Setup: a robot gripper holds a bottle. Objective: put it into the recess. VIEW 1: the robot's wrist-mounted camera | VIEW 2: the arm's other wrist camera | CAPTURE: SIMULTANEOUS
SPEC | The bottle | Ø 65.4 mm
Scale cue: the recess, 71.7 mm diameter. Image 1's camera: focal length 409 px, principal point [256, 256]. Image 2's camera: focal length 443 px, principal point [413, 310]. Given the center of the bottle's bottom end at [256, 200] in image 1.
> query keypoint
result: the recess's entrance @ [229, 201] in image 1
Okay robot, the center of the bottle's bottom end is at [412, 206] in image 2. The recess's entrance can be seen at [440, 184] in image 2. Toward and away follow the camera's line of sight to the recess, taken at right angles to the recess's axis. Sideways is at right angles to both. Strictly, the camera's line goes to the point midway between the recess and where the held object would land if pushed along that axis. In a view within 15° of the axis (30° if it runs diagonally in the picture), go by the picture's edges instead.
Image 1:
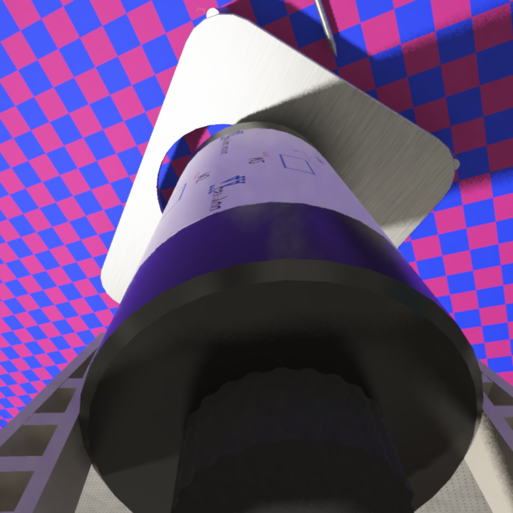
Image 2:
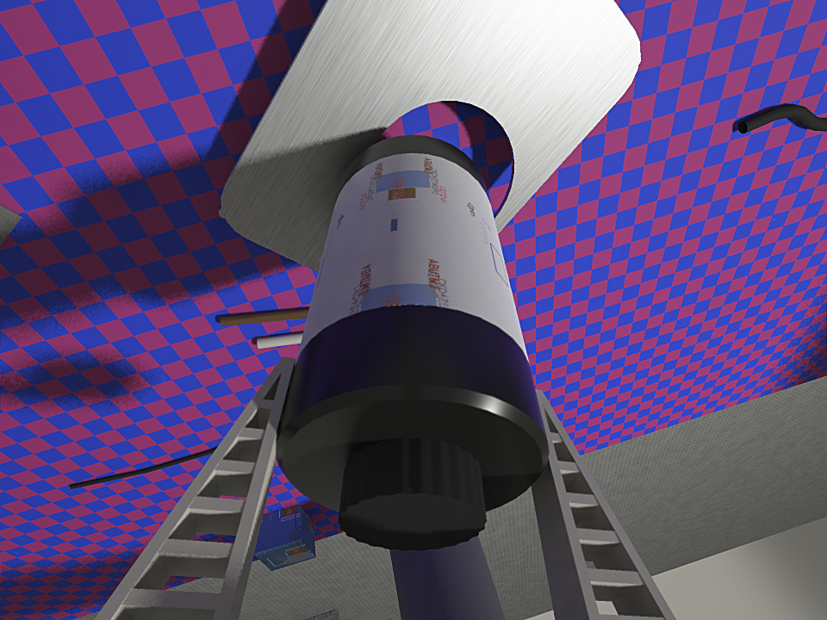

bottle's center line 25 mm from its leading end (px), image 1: [259, 221]
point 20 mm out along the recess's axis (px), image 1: [219, 221]
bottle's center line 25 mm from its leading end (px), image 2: [412, 239]
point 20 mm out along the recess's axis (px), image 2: [453, 203]
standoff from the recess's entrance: 10.9 mm
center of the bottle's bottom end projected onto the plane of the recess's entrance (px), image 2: [407, 196]
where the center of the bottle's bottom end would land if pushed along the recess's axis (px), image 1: [260, 189]
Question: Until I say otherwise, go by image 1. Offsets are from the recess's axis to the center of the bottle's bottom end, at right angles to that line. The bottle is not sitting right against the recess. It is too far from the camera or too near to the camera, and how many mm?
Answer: Too near to the camera, by 12.4 mm.
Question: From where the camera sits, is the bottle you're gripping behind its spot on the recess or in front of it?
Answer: In front
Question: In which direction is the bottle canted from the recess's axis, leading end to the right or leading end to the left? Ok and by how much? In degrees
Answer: left, 8°
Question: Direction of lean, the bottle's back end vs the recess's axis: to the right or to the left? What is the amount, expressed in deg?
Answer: right, 8°
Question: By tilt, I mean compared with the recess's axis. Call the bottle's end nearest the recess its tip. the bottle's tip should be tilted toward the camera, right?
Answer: yes
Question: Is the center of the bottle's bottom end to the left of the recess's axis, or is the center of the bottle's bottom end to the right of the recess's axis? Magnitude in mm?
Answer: right, 10.4 mm
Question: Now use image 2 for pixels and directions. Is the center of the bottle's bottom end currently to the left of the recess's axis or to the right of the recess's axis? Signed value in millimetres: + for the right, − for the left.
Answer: -15.7
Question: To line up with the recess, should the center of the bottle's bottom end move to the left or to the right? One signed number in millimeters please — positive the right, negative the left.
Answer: 15.7
